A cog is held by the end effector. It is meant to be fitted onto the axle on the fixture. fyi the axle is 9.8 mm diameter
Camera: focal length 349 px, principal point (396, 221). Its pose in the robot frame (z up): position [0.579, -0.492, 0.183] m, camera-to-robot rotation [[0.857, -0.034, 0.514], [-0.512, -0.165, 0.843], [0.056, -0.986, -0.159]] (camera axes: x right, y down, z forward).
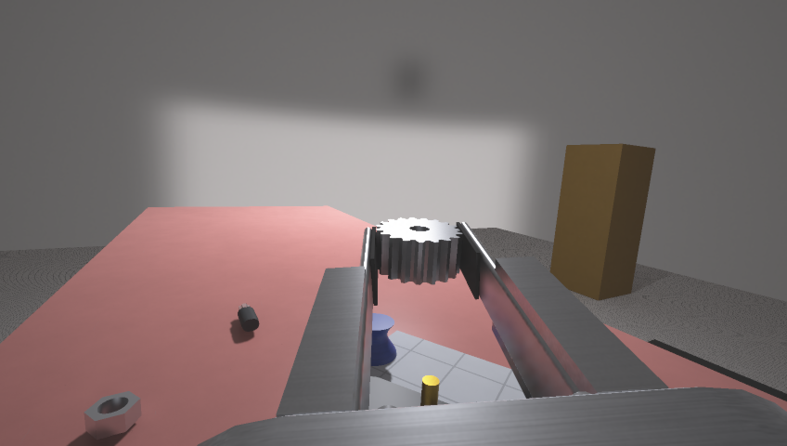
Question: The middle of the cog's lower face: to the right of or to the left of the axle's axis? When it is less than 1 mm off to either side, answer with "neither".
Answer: left

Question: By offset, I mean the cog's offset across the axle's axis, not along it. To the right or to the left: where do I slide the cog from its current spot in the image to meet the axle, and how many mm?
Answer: To the right, 12.0 mm

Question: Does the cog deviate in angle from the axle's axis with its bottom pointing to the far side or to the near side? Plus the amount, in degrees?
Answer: far side, 6 degrees

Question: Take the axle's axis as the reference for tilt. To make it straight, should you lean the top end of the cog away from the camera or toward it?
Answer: away

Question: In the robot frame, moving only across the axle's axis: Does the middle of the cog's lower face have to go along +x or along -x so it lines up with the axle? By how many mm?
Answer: +x, 15.0 mm

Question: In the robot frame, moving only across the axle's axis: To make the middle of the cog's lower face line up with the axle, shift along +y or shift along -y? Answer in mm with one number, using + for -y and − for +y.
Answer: +0.1

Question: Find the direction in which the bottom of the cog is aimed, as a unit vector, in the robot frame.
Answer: [0.06, 0.08, -1.00]

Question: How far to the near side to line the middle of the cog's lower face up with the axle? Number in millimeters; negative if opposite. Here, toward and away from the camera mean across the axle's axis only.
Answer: -9.0

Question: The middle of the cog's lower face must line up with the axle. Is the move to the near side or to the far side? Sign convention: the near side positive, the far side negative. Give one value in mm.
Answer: -9.0

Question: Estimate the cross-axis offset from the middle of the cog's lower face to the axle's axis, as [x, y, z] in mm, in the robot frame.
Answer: [15.0, -0.1, 0.0]

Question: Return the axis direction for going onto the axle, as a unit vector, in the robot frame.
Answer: [0.00, 0.00, -1.00]
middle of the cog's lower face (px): (416, 266)
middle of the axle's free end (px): (430, 380)
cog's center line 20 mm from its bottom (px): (419, 229)
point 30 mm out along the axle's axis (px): (434, 331)
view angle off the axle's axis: 57 degrees
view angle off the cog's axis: 68 degrees

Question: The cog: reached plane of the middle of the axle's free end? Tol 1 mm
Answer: no
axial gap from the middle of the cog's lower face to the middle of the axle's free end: 68.8 mm
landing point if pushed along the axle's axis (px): (408, 387)
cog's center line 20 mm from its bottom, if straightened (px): (419, 228)
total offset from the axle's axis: 15.0 mm
